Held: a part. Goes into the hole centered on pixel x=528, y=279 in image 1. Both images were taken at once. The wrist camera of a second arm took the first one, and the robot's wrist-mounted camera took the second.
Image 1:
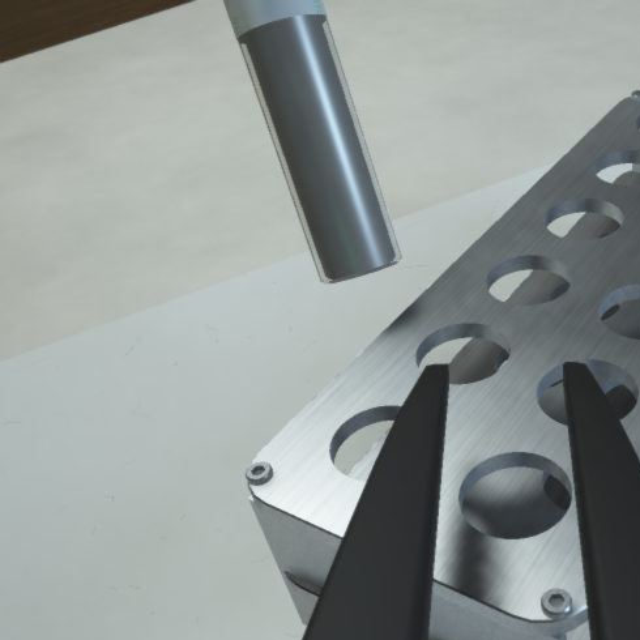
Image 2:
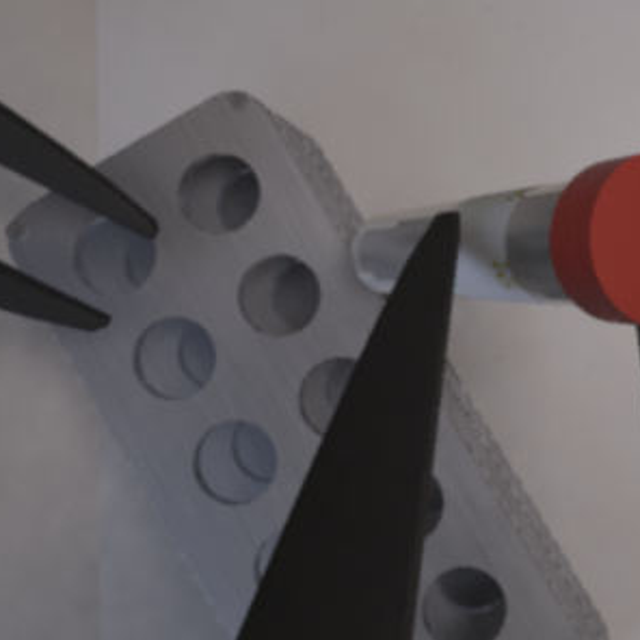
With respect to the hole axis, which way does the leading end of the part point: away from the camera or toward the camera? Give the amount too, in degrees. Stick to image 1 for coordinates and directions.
toward, 28°
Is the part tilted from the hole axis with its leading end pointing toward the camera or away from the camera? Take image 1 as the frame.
toward
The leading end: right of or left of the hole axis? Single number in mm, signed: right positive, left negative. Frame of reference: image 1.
-42.7
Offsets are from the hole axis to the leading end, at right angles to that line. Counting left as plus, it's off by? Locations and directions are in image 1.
42.7 mm
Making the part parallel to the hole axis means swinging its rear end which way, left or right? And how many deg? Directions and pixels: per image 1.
right, 9°
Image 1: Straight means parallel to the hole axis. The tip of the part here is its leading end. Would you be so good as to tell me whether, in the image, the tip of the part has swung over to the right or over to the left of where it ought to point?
It has swung 9° over to the right.
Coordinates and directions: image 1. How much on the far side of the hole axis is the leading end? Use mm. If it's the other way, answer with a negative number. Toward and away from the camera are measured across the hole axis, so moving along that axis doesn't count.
-0.4
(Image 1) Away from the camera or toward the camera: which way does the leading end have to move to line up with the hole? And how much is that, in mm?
away, 0.4 mm
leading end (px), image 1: [362, 272]
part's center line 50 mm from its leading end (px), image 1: [296, 72]
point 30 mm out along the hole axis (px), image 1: [522, 177]
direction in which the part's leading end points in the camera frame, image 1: [0.27, 0.93, 0.26]
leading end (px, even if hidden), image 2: [390, 252]
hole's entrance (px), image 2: [340, 398]
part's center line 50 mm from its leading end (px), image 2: [467, 248]
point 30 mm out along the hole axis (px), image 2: [311, 412]
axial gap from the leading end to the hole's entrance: 9.5 mm
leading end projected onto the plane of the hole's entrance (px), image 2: [396, 254]
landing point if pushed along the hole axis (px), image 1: [369, 302]
